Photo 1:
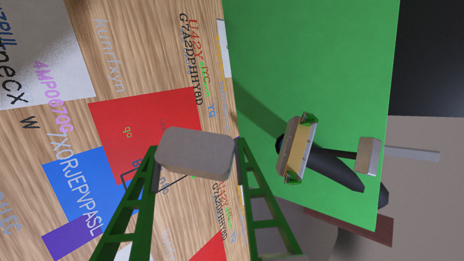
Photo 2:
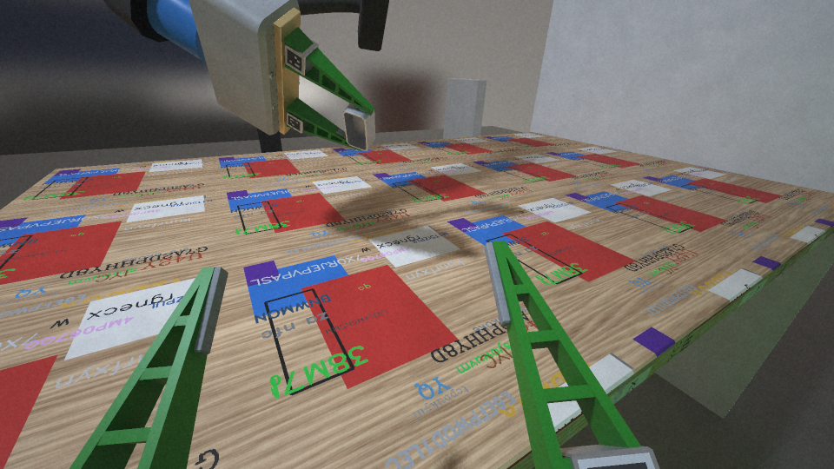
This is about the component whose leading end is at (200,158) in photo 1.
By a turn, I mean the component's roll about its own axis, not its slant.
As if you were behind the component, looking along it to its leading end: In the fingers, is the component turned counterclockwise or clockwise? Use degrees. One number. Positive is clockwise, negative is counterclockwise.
16
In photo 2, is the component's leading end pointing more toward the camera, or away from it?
Toward
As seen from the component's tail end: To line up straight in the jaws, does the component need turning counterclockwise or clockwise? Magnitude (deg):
16° counterclockwise
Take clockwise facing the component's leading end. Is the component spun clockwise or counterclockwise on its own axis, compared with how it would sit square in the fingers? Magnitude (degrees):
16° counterclockwise
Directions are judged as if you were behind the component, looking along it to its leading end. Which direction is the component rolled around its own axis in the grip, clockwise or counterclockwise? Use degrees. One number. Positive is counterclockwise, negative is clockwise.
-16
